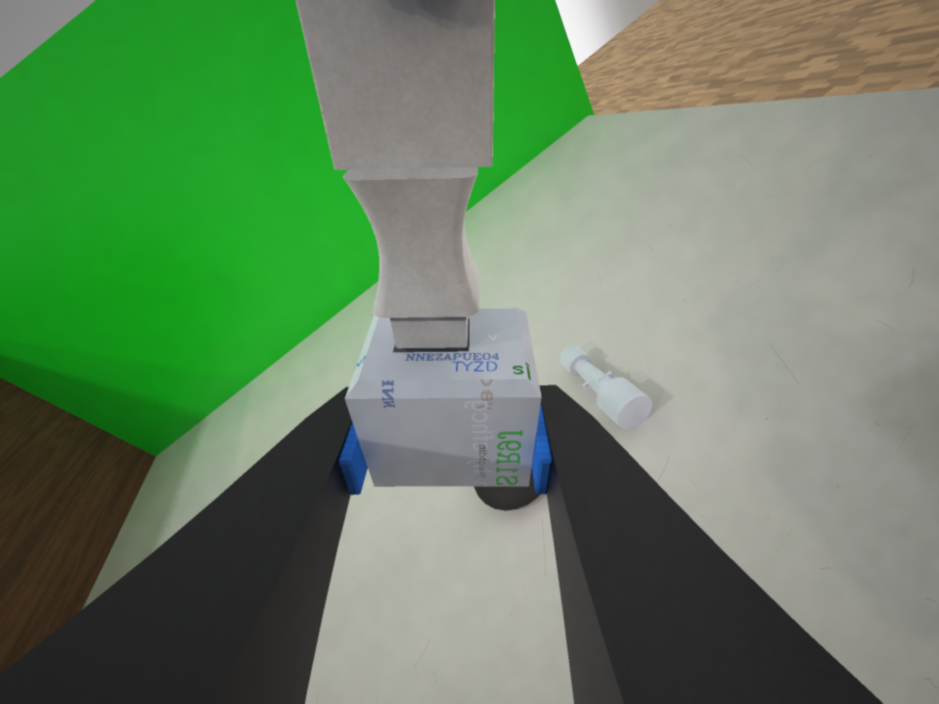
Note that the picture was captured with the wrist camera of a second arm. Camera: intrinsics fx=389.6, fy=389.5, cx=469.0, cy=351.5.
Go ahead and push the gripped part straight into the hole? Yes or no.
Yes. It's lined up and straight, so push it straight in.
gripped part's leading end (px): (433, 332)
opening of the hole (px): (433, 334)
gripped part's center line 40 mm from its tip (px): (409, 95)
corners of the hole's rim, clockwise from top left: (400, 319), (469, 318), (469, 351), (392, 352)
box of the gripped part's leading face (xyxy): [397, 318, 466, 348]
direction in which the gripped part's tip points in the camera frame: [0.02, 0.77, 0.64]
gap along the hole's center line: 0.2 mm
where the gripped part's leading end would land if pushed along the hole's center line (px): (433, 333)
